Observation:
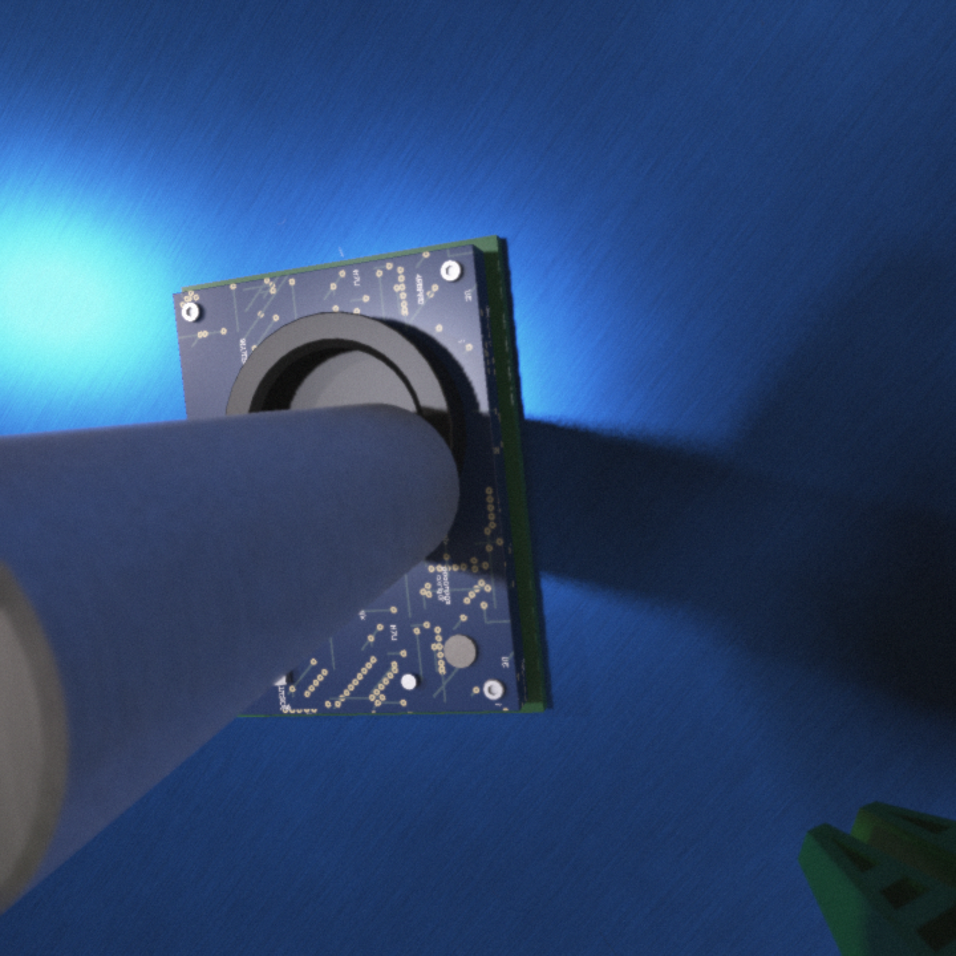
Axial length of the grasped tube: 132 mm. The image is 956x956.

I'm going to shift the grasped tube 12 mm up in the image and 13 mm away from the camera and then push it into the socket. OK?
Not yet. Swing the grasped tube's back end 3.1° up in the image and 5.0° away from the camera, pivoting on its tip. Then make that move, and push it straight in.
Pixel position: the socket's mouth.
[333, 436]
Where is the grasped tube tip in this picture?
[375, 488]
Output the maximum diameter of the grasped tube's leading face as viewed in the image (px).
170 px
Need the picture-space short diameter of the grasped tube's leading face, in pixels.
162 px
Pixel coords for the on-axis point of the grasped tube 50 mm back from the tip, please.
[285, 525]
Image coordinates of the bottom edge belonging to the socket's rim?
[344, 524]
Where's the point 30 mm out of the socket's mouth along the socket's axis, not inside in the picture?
[268, 439]
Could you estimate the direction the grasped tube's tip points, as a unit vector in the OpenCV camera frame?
[0.18, -0.11, 0.98]
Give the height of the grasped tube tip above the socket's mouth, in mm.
10 mm
